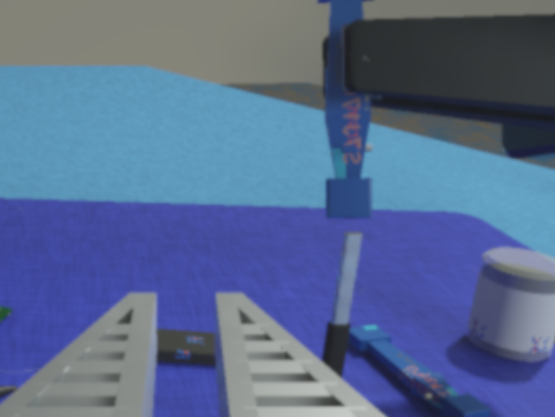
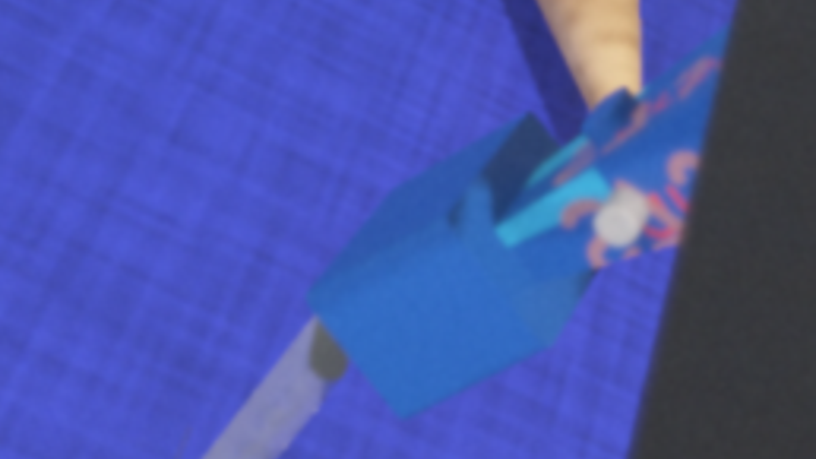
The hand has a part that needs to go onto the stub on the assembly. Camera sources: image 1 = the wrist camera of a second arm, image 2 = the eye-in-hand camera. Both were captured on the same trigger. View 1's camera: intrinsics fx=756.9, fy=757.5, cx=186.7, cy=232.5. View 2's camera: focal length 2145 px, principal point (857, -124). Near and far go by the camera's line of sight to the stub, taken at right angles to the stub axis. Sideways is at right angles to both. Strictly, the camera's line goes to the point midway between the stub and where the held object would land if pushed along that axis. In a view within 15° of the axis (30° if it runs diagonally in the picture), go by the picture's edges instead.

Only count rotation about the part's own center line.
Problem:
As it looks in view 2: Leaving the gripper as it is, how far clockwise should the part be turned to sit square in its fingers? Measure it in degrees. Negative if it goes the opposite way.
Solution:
-22
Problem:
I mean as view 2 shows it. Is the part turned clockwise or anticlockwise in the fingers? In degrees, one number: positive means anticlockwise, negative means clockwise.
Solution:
-22
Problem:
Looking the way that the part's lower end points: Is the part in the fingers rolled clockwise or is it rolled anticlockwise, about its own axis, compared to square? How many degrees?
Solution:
22 deg clockwise
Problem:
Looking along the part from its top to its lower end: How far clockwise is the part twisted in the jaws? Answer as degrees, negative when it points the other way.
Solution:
22
